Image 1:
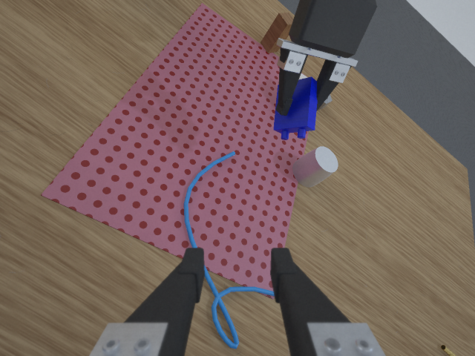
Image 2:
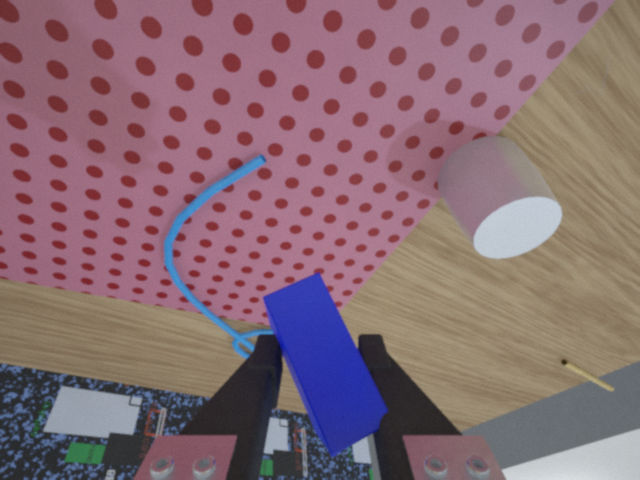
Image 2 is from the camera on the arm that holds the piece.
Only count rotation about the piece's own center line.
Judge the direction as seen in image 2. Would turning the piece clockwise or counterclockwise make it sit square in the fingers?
Clockwise
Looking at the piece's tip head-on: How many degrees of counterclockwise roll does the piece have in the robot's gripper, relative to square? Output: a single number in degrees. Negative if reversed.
-26
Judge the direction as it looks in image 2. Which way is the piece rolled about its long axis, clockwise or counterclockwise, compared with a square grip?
Counterclockwise
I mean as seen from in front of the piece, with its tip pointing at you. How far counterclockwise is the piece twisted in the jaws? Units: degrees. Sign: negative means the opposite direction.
-26
